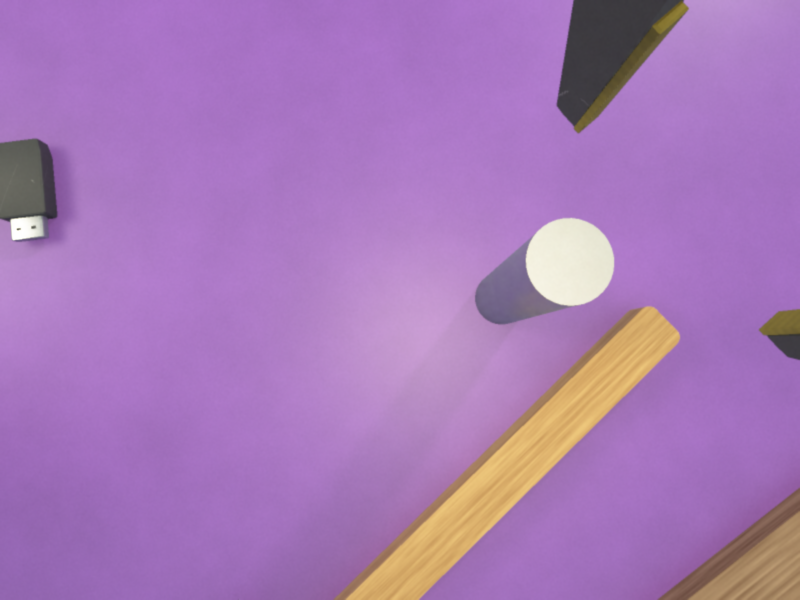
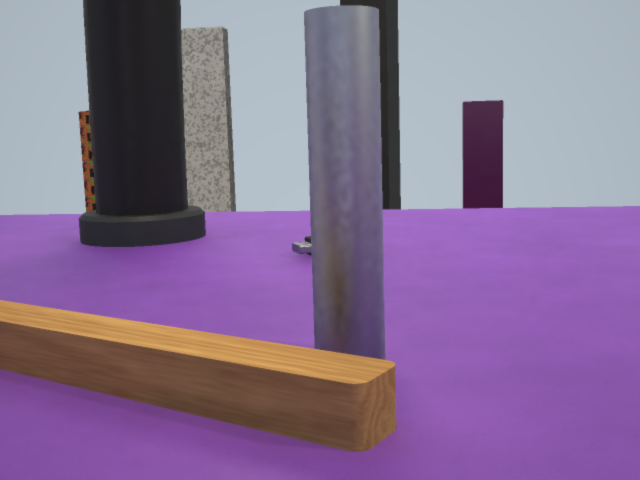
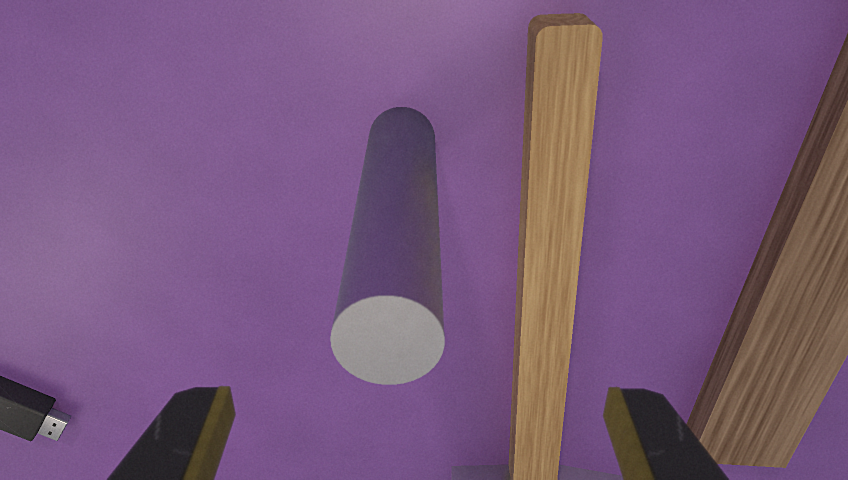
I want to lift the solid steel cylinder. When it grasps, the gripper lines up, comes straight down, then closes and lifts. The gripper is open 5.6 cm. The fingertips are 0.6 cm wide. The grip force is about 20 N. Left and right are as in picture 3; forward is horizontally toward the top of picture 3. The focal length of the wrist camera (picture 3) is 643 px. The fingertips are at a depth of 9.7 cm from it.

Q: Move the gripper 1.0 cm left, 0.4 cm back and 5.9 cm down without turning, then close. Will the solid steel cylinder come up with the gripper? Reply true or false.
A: false

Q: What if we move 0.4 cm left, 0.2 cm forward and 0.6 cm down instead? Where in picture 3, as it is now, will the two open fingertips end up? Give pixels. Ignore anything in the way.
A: (218, 363) and (574, 364)
